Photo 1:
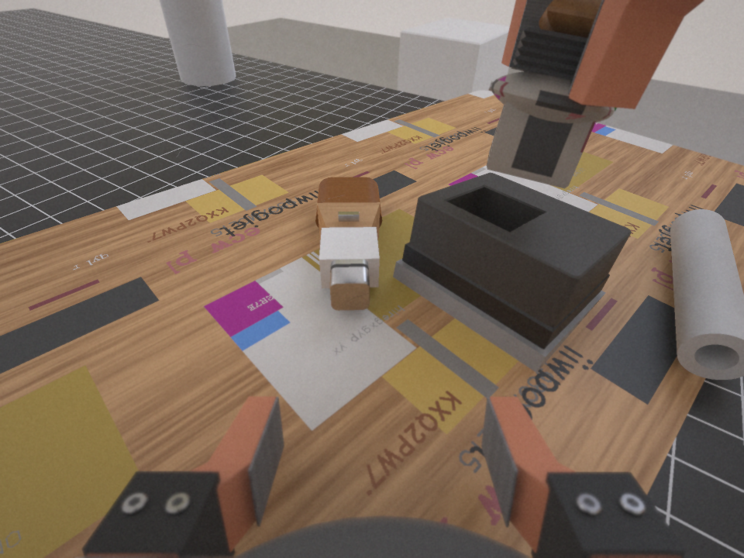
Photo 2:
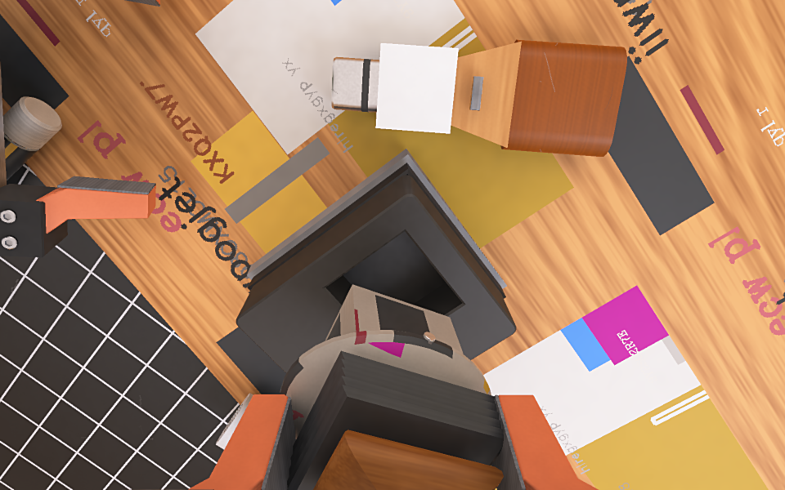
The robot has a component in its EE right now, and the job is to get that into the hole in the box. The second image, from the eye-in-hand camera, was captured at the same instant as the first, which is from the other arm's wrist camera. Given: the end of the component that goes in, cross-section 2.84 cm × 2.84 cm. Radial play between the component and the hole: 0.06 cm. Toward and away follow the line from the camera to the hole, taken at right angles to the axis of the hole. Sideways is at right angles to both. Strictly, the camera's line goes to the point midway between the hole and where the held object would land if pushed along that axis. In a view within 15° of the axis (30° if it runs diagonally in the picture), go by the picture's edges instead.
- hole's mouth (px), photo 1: (495, 206)
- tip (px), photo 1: (523, 170)
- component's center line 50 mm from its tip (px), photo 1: (580, 15)
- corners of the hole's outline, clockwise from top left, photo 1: (445, 200), (484, 185), (545, 211), (509, 231)
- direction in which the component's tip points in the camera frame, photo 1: [-0.18, 0.85, 0.49]
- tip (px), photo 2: (379, 339)
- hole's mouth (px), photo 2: (394, 296)
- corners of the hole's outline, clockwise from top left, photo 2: (325, 288), (404, 232), (462, 304), (385, 354)
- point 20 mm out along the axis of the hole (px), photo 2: (396, 332)
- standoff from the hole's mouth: 17.0 mm
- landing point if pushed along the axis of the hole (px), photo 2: (380, 308)
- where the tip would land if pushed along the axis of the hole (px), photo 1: (509, 211)

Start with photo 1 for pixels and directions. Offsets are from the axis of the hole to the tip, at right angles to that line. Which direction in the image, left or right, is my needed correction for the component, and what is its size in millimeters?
Left, 5.9 mm

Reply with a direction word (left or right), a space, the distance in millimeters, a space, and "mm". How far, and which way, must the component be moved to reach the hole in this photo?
left 5.9 mm

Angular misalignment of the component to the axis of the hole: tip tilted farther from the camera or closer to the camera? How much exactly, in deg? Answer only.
closer, 6.6°

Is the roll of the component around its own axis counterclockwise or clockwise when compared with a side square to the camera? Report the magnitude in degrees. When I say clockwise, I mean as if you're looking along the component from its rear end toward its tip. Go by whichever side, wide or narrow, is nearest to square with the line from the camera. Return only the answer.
counterclockwise, 6.1°

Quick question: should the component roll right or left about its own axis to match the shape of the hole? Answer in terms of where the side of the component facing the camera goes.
left

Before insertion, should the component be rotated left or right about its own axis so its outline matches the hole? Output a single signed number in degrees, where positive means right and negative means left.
-28.2

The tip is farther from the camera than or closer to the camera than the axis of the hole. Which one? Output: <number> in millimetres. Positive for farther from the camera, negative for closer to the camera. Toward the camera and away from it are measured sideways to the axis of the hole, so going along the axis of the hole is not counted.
-1.8

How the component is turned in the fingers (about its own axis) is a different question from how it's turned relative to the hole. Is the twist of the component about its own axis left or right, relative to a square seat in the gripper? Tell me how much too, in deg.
left, 25.0°

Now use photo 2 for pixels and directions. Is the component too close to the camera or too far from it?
Too far

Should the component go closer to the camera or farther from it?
Closer
